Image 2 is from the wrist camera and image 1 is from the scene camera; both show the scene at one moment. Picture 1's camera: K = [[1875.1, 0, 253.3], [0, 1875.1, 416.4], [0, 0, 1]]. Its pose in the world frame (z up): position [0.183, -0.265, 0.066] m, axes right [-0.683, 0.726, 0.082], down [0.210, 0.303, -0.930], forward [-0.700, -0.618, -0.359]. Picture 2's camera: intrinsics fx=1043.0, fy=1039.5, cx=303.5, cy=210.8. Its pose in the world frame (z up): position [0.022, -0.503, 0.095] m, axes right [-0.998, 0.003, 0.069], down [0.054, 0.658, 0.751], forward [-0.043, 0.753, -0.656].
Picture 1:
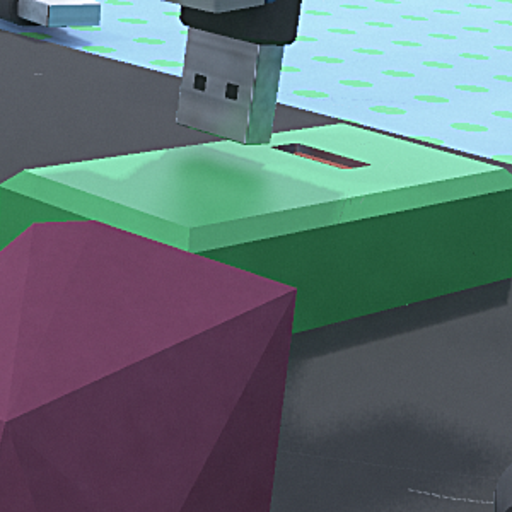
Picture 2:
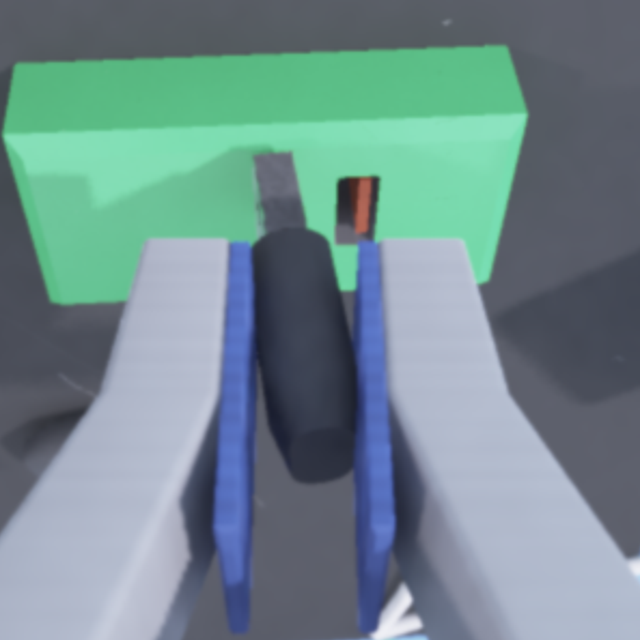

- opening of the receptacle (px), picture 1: [320, 155]
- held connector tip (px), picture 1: [222, 134]
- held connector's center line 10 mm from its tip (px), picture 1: [233, 50]
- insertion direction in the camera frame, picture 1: [-0.08, 0.93, 0.36]
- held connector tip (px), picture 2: [273, 188]
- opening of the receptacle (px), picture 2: [356, 212]
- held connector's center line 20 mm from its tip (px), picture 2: [300, 334]
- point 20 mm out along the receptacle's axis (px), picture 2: [375, 352]
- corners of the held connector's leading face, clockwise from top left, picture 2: [251, 153], [292, 148], [293, 220], [255, 224]
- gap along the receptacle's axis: 2.2 mm
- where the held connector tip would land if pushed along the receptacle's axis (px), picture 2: [272, 174]
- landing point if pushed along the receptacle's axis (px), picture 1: [220, 151]

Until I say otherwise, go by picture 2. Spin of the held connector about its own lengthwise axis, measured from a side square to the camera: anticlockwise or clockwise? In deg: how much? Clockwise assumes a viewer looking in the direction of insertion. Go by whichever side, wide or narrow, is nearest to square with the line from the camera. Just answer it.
clockwise, 6 degrees

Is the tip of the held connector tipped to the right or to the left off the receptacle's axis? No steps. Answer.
left

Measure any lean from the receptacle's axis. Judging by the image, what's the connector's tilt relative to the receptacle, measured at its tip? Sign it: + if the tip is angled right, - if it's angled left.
-5°

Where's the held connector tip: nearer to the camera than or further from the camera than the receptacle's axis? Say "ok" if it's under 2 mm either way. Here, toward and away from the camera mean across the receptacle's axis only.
nearer
